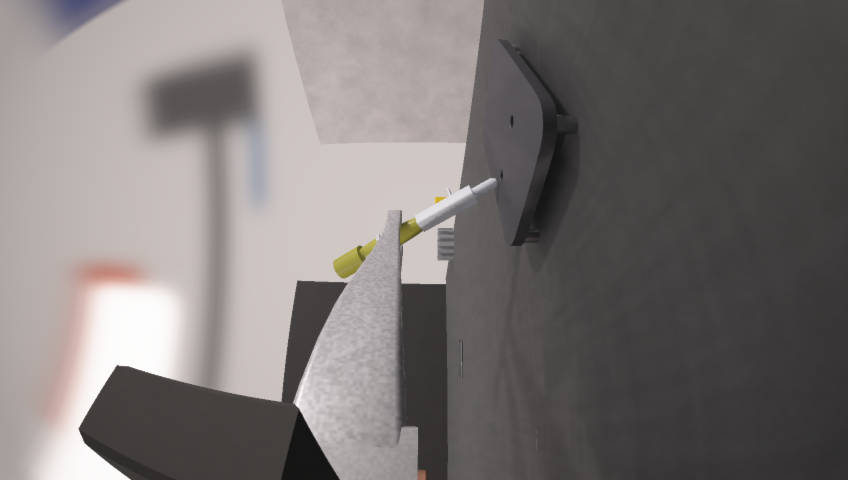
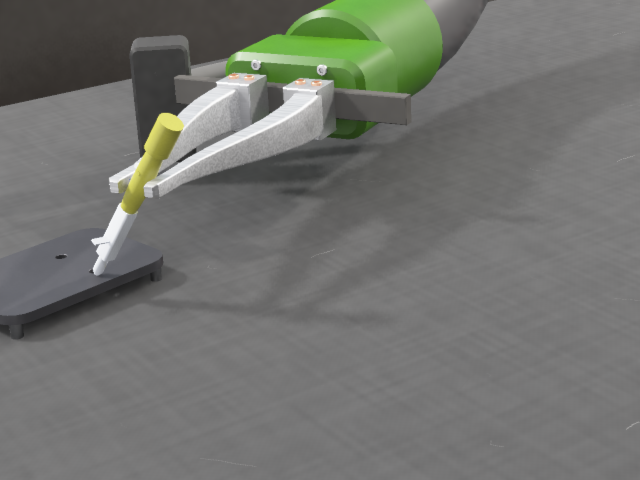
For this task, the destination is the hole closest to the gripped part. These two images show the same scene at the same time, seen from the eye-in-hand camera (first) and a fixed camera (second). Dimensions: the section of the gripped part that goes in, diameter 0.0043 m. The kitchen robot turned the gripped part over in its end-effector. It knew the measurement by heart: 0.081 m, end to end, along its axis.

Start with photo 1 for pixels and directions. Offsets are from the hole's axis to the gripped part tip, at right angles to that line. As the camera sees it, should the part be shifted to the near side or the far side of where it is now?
the near side

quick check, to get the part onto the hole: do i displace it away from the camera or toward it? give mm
toward the camera, 4.6 mm

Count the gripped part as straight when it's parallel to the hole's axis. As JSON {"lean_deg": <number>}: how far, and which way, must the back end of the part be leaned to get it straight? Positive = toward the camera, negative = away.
{"lean_deg": 12}

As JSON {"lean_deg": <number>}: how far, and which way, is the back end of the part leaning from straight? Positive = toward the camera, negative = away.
{"lean_deg": -12}

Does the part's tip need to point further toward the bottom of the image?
Yes

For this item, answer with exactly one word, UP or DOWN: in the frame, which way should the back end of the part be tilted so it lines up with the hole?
UP
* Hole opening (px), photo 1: (501, 175)
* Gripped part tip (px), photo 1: (496, 180)
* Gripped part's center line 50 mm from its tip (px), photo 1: (393, 238)
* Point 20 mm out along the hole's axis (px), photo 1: (450, 174)
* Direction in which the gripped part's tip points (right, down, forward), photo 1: [0.84, -0.46, -0.28]
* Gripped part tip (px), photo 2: (96, 273)
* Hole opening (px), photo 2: (94, 270)
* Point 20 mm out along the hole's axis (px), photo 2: (88, 225)
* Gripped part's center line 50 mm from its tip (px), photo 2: (141, 182)
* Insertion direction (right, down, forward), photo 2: [0.06, 0.92, 0.38]
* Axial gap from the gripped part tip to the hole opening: 0.8 mm
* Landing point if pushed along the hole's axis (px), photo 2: (96, 275)
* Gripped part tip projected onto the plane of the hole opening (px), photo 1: (498, 181)
